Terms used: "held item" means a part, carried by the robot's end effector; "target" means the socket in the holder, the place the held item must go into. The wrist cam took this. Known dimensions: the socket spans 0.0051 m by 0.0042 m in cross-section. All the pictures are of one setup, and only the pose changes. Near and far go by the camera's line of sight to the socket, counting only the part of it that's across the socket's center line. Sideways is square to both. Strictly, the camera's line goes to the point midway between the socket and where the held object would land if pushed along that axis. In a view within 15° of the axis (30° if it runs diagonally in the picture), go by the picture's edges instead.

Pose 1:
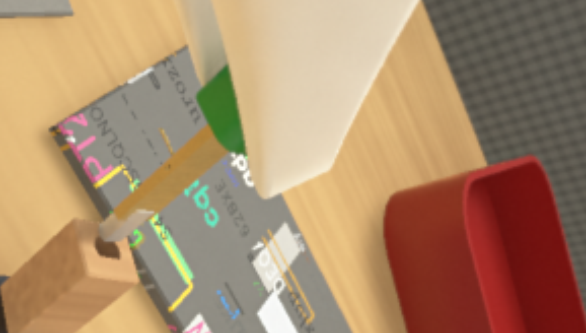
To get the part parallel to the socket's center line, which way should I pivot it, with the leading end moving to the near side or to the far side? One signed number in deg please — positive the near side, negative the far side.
0
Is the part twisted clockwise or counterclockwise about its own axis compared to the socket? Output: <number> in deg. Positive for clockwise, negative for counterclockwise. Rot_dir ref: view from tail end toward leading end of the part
-10
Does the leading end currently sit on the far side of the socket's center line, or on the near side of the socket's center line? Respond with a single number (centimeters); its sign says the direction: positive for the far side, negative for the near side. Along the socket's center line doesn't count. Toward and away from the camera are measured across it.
+0.2
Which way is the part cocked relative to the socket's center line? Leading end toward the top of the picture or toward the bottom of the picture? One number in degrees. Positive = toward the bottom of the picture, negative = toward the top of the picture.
0
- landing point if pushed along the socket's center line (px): [107, 236]

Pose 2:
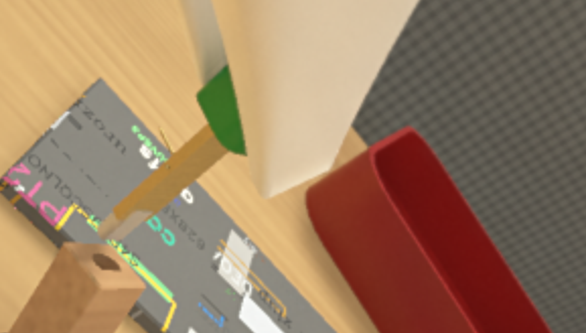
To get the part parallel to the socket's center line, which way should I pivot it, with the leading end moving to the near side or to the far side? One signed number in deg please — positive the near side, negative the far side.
+14
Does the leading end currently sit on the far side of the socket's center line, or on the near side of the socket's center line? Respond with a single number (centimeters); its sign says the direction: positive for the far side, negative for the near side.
+0.4
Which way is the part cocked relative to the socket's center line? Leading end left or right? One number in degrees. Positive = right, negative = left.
-13
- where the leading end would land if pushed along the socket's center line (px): [100, 246]

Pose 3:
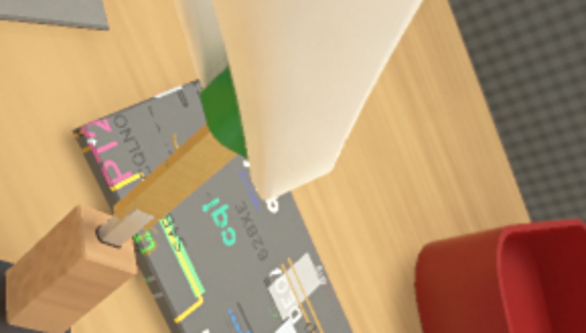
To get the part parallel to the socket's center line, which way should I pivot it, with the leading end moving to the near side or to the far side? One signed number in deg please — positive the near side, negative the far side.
0
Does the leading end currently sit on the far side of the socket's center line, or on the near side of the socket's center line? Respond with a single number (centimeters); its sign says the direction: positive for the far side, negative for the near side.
0.0
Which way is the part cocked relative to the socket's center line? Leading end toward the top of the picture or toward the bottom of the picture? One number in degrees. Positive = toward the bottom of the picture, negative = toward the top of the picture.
0
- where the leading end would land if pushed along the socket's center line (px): [108, 237]

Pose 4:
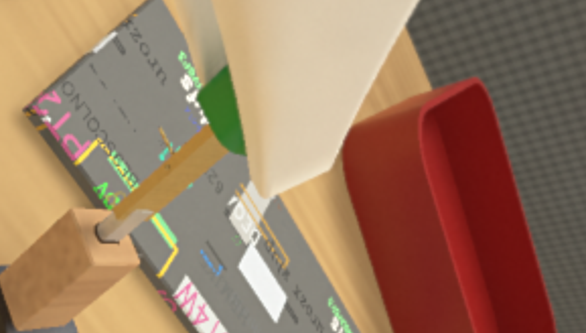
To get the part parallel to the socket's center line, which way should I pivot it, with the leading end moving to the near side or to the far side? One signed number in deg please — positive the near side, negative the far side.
0
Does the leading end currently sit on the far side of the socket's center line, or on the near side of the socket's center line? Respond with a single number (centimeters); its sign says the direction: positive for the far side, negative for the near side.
0.0
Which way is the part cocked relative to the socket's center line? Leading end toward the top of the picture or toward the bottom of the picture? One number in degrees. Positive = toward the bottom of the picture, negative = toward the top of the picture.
0
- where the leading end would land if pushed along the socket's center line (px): [107, 235]

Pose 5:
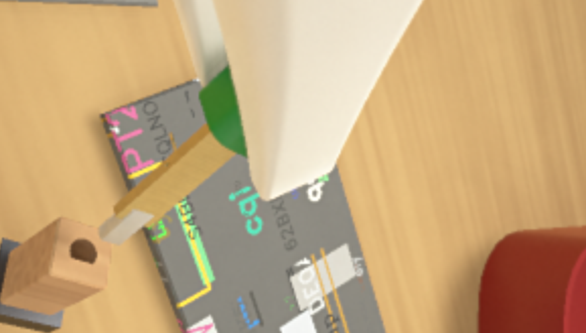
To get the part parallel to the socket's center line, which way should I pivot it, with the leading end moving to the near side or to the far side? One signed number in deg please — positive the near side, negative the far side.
-18
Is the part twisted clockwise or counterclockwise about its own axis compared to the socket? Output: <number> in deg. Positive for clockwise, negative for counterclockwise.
-7
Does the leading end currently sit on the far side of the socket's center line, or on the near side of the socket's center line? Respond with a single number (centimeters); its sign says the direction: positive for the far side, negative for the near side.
0.0
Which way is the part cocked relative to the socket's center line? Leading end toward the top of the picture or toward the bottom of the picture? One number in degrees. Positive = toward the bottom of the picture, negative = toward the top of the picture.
+8
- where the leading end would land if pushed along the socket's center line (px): [82, 252]

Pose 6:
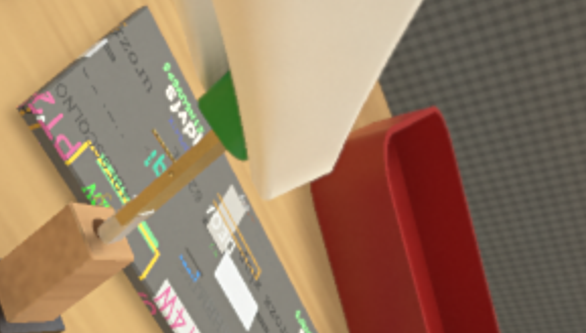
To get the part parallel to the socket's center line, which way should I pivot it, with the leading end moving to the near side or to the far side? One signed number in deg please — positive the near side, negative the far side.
+5
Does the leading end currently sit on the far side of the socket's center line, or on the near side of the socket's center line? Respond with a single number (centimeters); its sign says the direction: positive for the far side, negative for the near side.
-0.3
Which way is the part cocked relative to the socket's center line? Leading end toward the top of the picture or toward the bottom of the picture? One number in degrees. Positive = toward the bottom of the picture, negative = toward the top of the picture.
+3
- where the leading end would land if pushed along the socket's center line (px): [101, 242]

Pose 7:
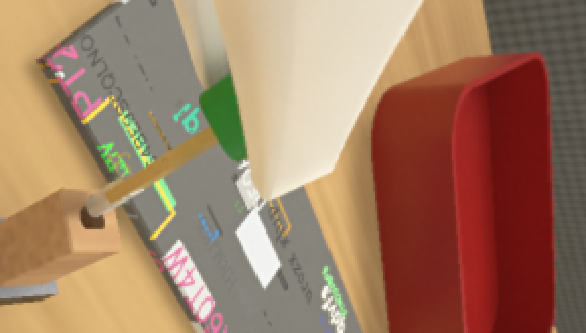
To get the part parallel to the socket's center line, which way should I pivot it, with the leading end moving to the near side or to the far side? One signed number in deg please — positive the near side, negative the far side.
-6
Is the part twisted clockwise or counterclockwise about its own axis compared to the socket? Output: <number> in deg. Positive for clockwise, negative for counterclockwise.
-18
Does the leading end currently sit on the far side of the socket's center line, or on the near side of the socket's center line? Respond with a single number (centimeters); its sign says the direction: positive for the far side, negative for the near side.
+0.1
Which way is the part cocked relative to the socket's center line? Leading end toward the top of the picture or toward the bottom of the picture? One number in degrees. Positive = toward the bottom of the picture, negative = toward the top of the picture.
+4
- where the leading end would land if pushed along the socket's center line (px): [92, 210]

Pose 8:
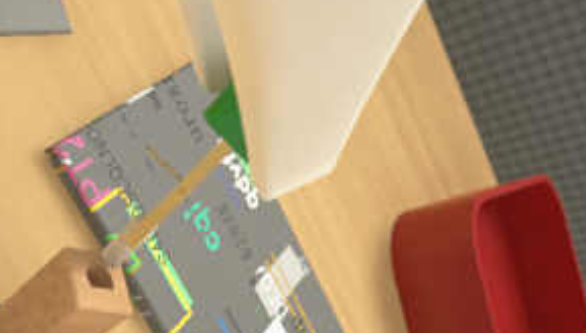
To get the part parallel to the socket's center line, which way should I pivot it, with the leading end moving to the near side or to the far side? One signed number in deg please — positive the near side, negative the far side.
-5
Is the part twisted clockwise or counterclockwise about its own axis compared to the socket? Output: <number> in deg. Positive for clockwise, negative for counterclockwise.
-42
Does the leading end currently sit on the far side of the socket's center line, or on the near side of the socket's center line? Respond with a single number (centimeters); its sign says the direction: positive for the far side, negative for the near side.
+0.4
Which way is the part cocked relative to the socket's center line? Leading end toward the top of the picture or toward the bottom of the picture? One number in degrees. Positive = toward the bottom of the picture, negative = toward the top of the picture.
+5
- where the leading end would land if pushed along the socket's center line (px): [108, 263]
